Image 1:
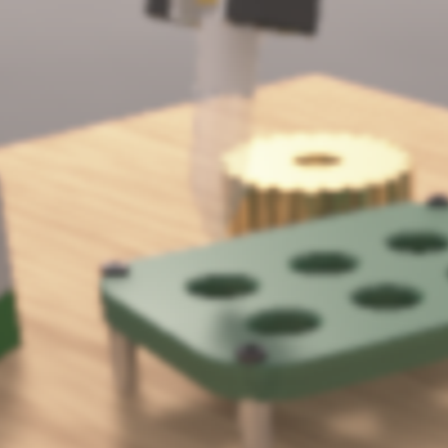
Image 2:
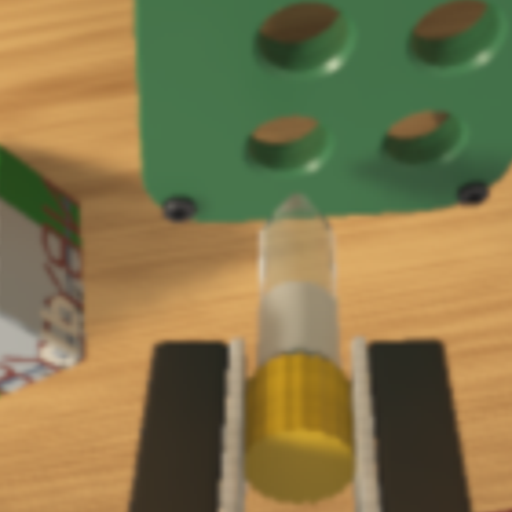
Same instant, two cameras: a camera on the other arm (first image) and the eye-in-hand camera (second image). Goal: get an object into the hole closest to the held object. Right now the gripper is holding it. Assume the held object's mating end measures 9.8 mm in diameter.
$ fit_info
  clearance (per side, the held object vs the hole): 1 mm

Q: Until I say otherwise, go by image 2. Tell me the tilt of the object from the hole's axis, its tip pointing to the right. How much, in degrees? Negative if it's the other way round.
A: 6

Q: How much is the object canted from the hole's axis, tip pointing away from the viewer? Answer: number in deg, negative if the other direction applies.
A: 18

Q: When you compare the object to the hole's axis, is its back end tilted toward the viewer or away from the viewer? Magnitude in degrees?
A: Toward, 18 deg
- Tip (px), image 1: [213, 238]
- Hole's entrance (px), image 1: [222, 286]
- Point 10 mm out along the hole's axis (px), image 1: [217, 229]
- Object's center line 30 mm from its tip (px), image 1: [229, 55]
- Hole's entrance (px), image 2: [288, 148]
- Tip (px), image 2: [297, 200]
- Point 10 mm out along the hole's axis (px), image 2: [298, 202]
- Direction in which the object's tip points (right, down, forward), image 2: [0.00, -0.65, 0.76]
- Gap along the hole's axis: 0.0087 m
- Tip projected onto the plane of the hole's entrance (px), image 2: [288, 153]
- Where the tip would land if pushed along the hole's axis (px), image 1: [217, 287]

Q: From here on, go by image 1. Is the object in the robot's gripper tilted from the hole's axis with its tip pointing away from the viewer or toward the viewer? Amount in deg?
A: Toward, 16 deg

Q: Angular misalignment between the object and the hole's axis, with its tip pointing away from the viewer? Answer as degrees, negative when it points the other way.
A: -16
